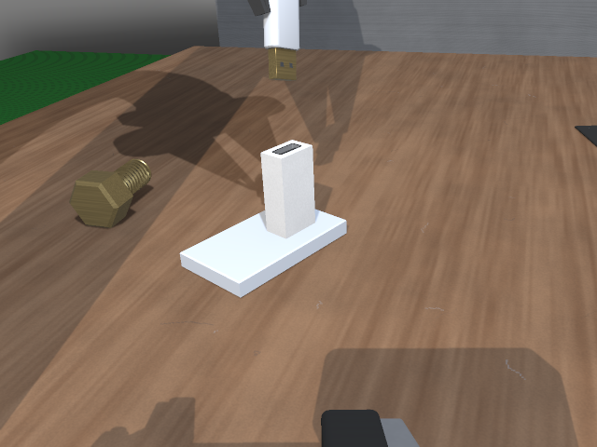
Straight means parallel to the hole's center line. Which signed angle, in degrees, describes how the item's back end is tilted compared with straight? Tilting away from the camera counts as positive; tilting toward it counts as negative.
+19°

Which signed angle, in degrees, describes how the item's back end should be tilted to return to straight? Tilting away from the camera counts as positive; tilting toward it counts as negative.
-19°

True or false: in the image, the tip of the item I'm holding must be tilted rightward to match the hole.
True

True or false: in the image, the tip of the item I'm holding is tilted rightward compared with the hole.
False
